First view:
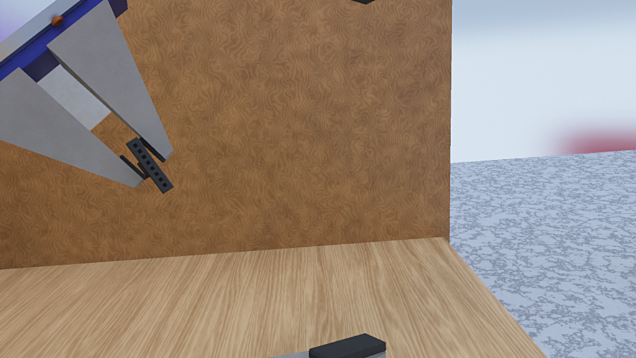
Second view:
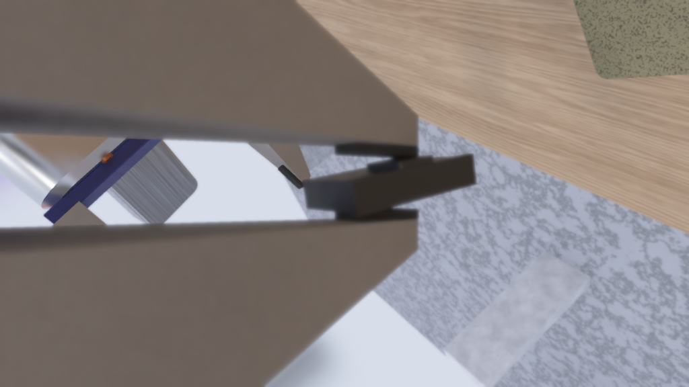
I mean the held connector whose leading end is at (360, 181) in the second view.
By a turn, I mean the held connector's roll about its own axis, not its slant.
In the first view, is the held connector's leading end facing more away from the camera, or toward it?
toward
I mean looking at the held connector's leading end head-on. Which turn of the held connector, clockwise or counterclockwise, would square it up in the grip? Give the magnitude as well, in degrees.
counterclockwise, 11°
